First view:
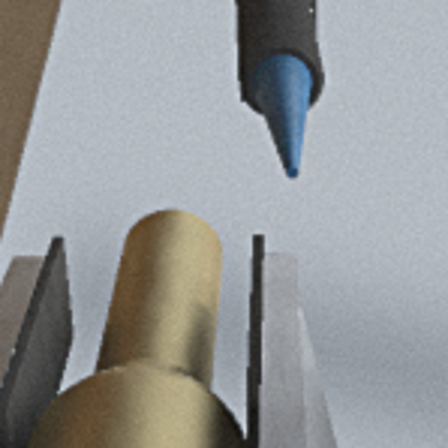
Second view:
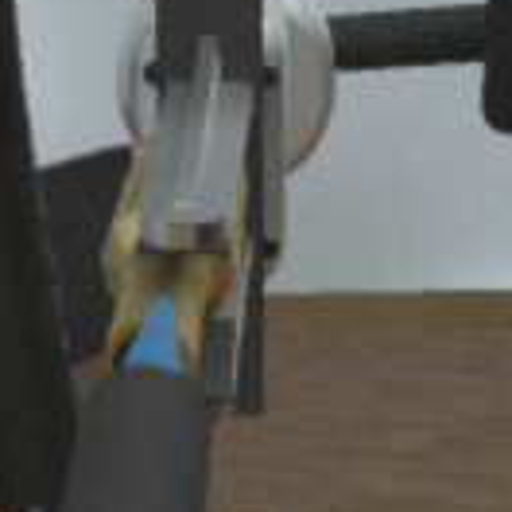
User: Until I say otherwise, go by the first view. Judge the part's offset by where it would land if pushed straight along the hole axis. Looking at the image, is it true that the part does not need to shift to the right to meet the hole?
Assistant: Yes
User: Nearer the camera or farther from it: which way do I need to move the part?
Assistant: Farther from it.
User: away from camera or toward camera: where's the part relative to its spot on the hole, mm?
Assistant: toward camera, 4.9 mm
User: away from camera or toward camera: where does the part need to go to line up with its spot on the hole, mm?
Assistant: away from camera, 4.9 mm
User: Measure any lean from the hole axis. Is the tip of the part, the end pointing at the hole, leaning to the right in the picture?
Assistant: Yes
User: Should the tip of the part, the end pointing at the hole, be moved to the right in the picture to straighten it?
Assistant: No
